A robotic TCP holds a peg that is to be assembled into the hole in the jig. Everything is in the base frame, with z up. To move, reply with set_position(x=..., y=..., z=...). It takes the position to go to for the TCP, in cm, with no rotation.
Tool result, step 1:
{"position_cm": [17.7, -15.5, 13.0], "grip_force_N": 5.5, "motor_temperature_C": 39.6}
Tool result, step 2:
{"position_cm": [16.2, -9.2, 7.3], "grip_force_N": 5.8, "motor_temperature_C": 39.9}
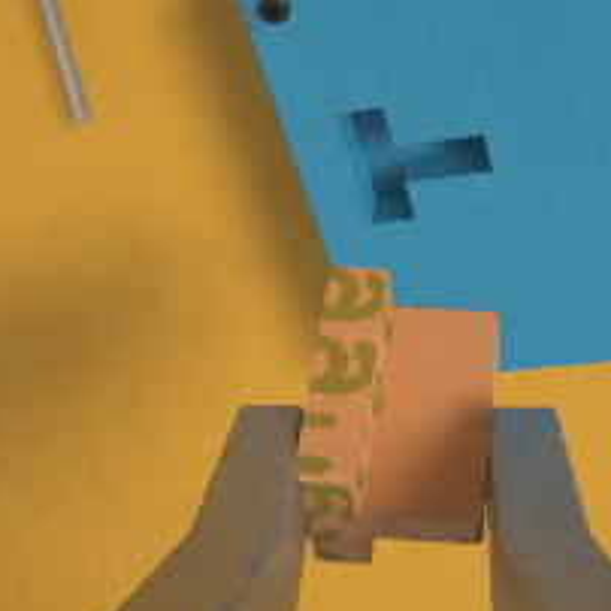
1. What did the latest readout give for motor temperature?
39.9 C

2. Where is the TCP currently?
[16.2, -9.2, 7.3]

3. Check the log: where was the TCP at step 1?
[17.7, -15.5, 13.0]

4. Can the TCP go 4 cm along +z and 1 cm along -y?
set_position(x=16.2, y=-10.2, z=11.3)
